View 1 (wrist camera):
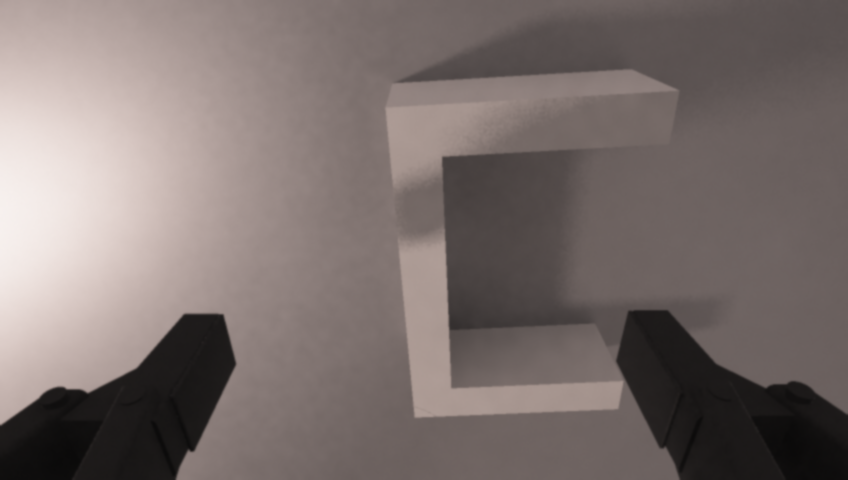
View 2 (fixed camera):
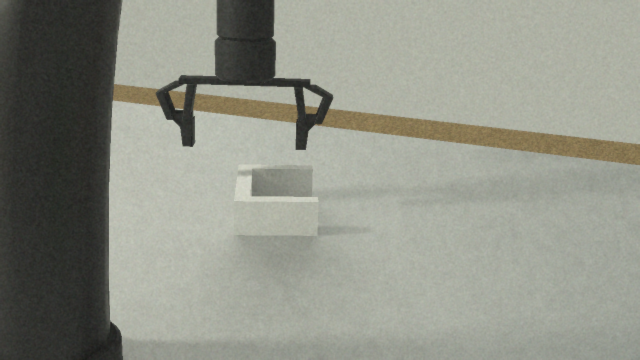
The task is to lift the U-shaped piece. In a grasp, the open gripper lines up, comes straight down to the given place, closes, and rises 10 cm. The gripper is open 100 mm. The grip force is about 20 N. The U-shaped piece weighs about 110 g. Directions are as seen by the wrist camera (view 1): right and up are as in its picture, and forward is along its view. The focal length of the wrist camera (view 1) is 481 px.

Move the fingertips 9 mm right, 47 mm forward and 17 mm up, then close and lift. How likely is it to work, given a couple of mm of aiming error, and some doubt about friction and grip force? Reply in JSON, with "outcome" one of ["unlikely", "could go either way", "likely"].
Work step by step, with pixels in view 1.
Open fingertips: (310, 264) and (592, 262)
Their height above the table: 18 mm
Way in: clear.
The fingers overlap it by 16 mm from their tips.
Width at the pads: 14 mm
Once gripped, the pads press on it head-on.
Weight: about 110 g
Center of mass: (481, 259), 20 mm horizontally from the middle of where it's gripped
The pads can hold that.
Answer: {"outcome": "likely"}

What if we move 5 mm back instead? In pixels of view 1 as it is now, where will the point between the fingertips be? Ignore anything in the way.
(425, 341)

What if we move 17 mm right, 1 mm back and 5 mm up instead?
(492, 320)

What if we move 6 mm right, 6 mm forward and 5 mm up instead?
(446, 316)

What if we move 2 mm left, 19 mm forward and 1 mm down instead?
(417, 327)
